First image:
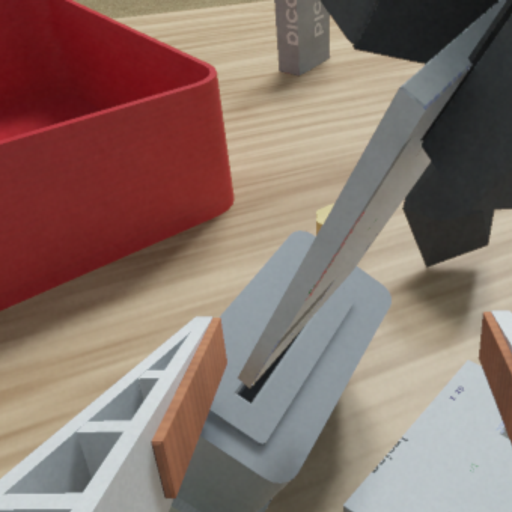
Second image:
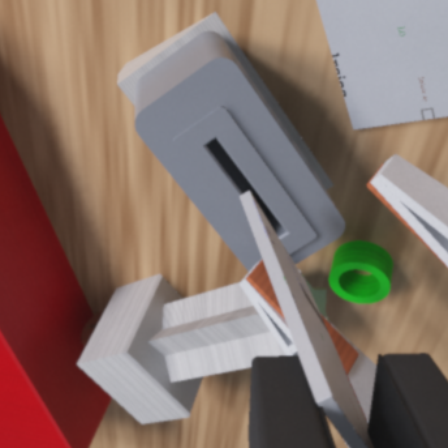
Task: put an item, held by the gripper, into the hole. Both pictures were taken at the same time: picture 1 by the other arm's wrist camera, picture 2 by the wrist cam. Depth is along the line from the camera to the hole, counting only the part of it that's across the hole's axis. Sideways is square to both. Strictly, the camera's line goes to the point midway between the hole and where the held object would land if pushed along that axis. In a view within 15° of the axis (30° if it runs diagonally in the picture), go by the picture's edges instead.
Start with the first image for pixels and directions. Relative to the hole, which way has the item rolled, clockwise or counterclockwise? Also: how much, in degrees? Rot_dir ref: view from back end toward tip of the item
clockwise, 5°
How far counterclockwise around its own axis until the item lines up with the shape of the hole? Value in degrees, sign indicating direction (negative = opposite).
5
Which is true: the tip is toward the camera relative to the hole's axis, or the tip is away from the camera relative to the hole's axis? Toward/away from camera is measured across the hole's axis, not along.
toward
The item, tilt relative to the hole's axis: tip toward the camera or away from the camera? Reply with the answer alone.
away
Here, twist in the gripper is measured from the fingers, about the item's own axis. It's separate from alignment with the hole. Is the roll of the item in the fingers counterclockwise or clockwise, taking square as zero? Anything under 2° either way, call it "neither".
counterclockwise
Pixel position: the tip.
[300, 319]
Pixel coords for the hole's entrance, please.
[285, 340]
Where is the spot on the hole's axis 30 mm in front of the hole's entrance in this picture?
[340, 259]
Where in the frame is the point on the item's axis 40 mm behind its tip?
[386, 187]
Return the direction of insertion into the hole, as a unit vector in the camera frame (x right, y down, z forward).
[-0.44, 0.49, 0.75]
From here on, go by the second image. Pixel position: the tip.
[274, 240]
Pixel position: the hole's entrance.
[247, 191]
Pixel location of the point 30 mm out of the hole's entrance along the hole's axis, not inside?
[265, 243]
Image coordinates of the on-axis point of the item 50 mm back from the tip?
[334, 386]
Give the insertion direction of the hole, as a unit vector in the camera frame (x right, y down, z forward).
[-0.05, -0.43, 0.90]
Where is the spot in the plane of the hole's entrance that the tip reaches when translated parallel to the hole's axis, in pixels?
[263, 210]
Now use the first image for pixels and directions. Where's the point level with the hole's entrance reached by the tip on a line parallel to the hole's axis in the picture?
[269, 364]
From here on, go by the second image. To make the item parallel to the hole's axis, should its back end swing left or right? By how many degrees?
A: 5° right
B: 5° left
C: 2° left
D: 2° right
C
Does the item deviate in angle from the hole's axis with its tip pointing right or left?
left
